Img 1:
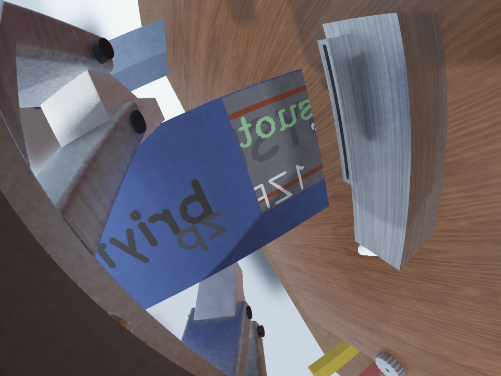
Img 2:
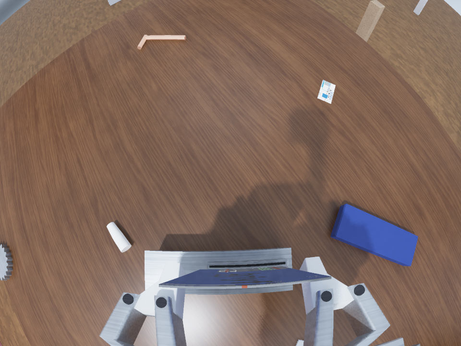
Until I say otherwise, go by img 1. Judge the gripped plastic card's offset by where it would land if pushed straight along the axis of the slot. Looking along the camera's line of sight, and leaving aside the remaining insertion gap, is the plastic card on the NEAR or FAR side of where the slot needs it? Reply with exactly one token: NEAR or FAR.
FAR
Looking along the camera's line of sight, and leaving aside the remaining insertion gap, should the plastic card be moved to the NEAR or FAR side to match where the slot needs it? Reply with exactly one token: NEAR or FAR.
NEAR
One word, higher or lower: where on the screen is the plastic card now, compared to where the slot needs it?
lower
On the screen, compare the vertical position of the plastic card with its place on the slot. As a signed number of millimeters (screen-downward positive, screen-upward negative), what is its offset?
+4.9 mm
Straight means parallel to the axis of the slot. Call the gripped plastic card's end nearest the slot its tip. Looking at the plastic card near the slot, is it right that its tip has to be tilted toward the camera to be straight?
No
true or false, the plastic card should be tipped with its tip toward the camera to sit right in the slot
false
